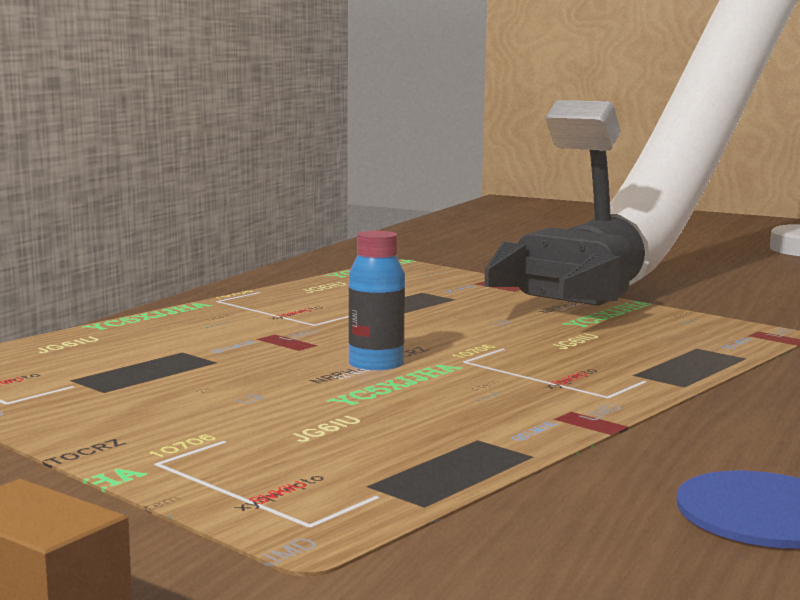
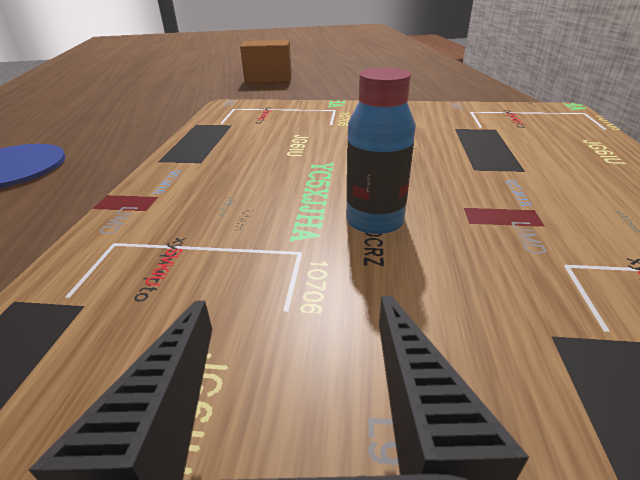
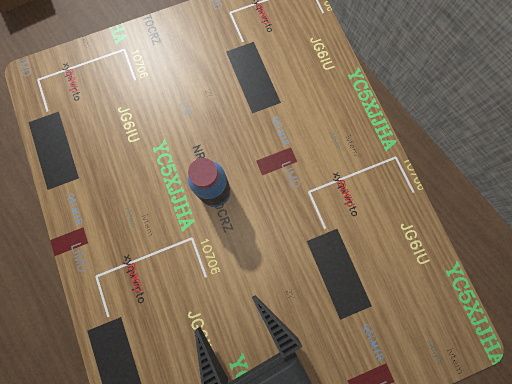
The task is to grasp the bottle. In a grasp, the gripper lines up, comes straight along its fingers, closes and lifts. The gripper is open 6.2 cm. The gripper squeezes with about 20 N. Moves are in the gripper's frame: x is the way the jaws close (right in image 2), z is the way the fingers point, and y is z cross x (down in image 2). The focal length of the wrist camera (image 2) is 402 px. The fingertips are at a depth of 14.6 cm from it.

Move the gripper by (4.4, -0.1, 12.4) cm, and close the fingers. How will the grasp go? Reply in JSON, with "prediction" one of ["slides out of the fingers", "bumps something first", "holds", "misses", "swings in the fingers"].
{"prediction": "holds"}
